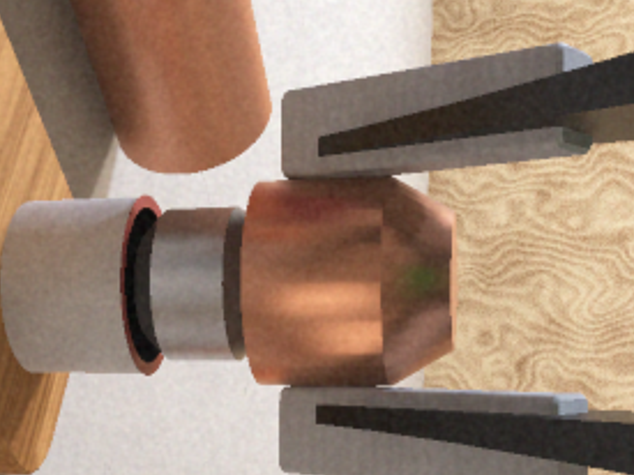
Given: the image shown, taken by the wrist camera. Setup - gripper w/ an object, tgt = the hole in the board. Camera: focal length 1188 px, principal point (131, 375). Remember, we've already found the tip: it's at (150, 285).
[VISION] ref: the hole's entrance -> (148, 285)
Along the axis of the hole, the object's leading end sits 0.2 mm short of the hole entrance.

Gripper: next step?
It's lined up and straight, so guide it straight in.
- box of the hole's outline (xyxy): [124, 207, 169, 363]
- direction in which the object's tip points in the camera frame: [-0.95, -0.01, 0.30]
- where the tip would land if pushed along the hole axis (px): (148, 285)
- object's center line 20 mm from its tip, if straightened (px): (312, 282)
